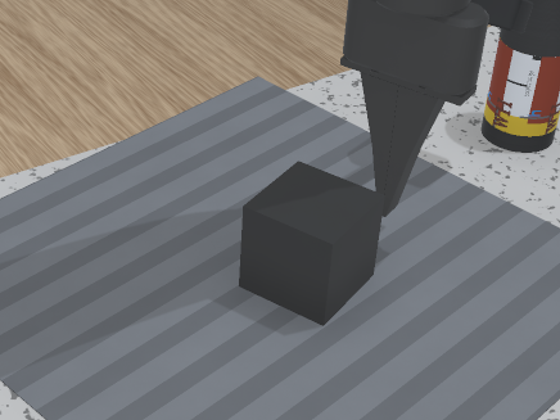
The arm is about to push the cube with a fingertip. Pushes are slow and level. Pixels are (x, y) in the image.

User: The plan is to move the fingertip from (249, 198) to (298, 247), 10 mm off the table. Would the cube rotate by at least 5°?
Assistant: Yes
